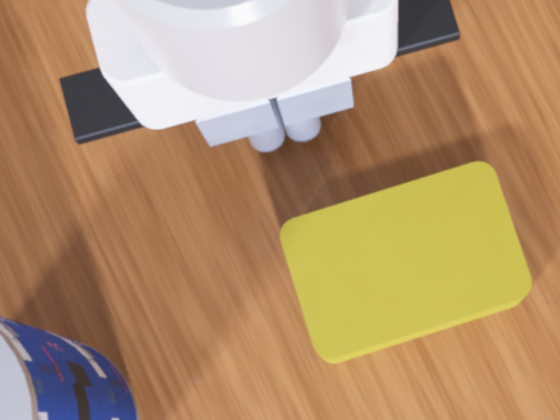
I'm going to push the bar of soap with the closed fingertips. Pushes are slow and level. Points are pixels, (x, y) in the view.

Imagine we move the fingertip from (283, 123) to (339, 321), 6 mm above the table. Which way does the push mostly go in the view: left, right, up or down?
down

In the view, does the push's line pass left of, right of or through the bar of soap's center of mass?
Left of it

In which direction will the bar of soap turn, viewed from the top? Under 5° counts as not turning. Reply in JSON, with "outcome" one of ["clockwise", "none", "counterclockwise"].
{"outcome": "counterclockwise"}
